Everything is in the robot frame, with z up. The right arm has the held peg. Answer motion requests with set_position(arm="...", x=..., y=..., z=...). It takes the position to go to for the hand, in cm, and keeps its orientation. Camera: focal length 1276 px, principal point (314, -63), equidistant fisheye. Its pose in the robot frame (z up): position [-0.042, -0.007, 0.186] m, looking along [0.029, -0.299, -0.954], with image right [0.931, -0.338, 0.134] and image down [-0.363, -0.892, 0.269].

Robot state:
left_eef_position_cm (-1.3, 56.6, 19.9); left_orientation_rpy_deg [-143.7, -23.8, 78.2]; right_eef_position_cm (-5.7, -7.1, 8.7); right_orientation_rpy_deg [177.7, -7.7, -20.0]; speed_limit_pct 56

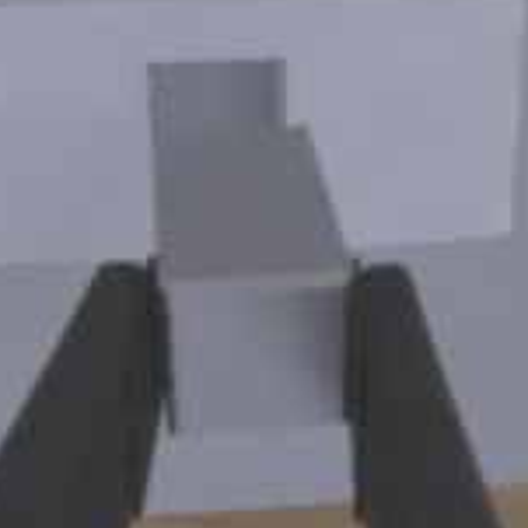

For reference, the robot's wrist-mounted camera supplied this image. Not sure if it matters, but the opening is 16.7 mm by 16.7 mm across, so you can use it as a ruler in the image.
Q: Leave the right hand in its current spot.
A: set_position(arm="right", x=-5.7, y=-7.1, z=8.7)
